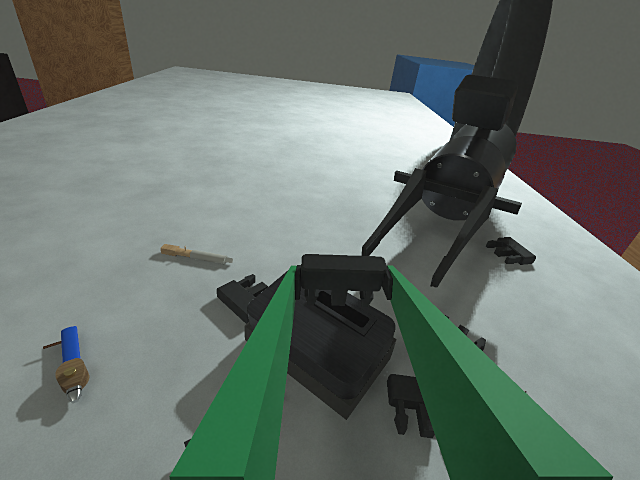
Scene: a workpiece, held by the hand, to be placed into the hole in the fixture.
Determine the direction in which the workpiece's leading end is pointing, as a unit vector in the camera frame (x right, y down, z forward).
[-0.05, 0.67, 0.74]

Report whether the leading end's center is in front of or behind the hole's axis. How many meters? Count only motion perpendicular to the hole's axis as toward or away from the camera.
0.0173 m in front

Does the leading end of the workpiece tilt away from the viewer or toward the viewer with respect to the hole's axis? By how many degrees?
7° away

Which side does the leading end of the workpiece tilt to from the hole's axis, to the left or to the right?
left

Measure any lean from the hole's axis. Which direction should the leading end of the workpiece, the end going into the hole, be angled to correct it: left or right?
right

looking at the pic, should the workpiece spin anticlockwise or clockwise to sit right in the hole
clockwise

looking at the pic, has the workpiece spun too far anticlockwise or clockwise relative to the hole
anticlockwise

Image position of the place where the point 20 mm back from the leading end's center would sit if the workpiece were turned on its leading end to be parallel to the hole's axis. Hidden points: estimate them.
(339, 275)

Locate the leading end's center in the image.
(337, 300)

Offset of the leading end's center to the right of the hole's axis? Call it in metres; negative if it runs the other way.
-0.0024

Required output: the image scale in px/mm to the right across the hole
1.5

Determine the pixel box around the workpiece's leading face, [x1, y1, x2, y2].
[307, 293, 368, 307]

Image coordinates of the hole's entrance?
(341, 308)

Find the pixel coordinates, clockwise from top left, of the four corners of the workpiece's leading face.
(308, 293), (367, 295), (368, 307), (307, 305)

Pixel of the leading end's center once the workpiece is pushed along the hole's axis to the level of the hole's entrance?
(335, 330)
